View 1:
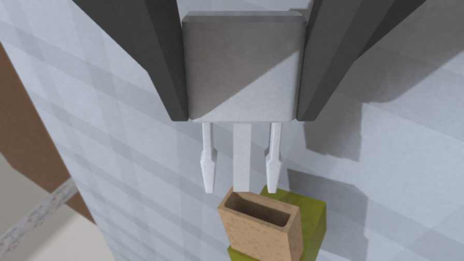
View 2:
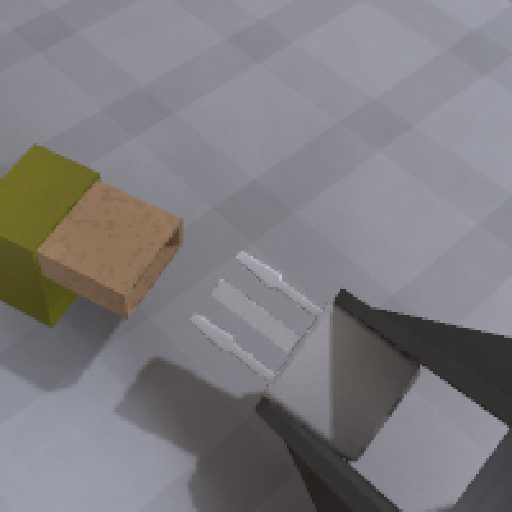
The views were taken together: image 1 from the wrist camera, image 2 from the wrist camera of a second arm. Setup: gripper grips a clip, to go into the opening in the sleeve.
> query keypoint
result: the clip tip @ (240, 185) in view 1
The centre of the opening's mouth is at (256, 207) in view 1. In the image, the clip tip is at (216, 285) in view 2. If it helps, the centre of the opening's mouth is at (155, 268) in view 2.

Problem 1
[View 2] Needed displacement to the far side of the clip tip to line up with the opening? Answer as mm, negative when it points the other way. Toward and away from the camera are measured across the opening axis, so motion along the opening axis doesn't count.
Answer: 4.2
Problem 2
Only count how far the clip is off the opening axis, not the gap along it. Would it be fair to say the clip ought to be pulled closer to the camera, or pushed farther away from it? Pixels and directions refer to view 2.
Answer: pushed
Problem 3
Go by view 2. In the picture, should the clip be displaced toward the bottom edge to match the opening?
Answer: Yes
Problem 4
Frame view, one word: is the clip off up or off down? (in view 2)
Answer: up
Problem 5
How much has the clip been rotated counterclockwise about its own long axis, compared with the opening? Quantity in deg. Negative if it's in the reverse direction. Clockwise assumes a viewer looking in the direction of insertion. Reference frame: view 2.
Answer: 31
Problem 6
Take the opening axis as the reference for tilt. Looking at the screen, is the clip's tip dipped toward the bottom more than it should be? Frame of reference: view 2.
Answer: No
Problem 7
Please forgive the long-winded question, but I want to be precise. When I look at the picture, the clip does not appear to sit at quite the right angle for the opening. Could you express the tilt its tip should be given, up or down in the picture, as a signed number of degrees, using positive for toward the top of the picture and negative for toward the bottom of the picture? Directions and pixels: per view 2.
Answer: -11°
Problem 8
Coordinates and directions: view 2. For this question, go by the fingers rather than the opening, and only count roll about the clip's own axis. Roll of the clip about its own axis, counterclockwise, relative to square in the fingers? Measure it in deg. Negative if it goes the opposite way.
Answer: 0
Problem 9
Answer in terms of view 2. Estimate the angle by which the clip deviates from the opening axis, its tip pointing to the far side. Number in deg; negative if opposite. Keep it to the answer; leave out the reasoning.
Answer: -9
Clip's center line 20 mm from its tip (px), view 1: (241, 119)
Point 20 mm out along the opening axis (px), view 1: (246, 161)
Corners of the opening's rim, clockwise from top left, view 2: (179, 226), (179, 244), (131, 312), (129, 294)
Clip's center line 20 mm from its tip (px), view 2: (292, 343)
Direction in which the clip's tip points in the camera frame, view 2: [-0.79, -0.58, 0.19]
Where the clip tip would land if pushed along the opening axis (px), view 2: (154, 256)
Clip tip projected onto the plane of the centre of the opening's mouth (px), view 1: (249, 219)
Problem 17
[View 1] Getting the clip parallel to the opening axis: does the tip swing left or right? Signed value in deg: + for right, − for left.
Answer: 12
